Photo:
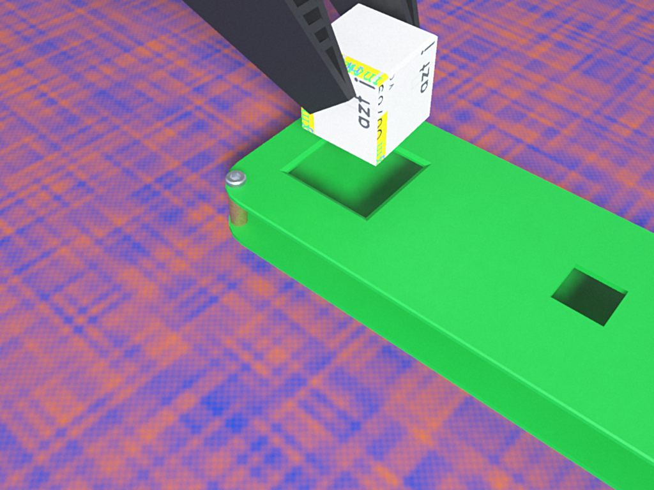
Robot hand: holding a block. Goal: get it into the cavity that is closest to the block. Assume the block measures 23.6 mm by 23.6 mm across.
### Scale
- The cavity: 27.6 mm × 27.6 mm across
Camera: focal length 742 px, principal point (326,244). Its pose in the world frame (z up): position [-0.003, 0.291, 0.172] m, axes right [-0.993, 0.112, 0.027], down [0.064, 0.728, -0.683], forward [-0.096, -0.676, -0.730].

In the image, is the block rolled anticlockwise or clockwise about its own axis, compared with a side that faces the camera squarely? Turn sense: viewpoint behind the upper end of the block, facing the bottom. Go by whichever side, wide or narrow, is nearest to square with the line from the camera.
Clockwise

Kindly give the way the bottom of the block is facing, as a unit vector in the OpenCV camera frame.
[0.02, 0.64, 0.77]

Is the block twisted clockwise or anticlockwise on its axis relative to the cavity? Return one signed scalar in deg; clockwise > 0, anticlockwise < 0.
-1

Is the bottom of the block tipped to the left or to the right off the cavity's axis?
Right

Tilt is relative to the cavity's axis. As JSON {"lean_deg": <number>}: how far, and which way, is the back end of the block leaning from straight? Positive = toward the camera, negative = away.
{"lean_deg": 4}

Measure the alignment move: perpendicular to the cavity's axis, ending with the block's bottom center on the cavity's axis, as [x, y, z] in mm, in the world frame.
[1.5, -1.0, 0.0]

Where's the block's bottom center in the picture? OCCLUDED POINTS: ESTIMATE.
(366,123)

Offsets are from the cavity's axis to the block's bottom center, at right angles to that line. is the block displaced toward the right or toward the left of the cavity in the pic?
toward the right

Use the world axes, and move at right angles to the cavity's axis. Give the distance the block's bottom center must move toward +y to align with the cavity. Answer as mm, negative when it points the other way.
-1.0

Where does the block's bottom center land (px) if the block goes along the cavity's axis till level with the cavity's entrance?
(362,168)

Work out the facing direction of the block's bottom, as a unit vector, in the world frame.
[-0.06, -0.05, -1.00]
